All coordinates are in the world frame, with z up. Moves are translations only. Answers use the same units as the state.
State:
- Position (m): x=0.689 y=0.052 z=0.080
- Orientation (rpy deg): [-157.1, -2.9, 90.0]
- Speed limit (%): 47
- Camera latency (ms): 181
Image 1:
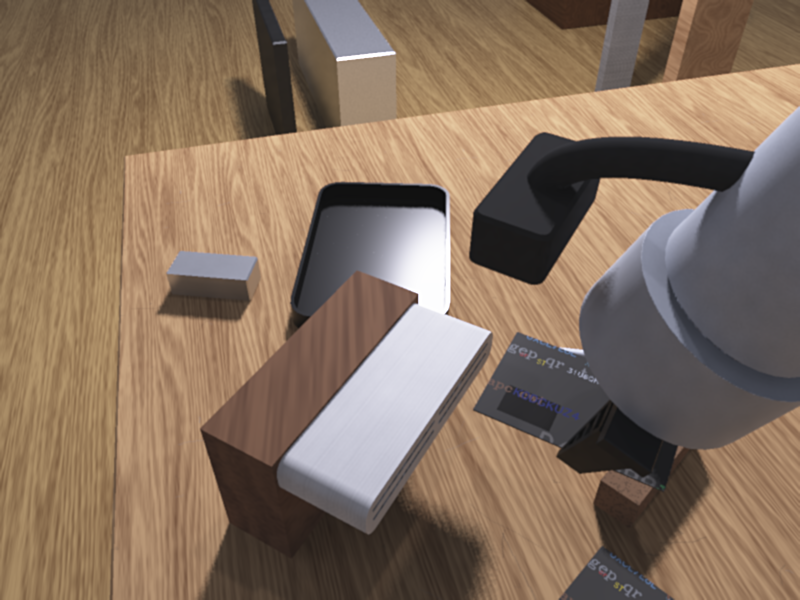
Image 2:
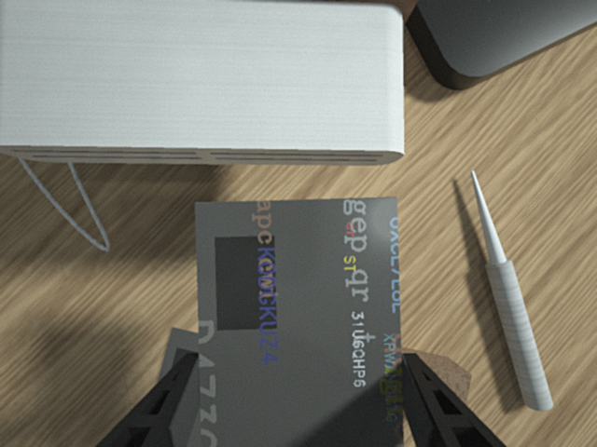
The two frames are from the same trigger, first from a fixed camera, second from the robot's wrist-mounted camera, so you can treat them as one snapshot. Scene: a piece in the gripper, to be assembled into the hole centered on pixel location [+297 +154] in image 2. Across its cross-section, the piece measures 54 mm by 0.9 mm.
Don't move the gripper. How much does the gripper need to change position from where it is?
x=0.000 y=0.000 z=0.000
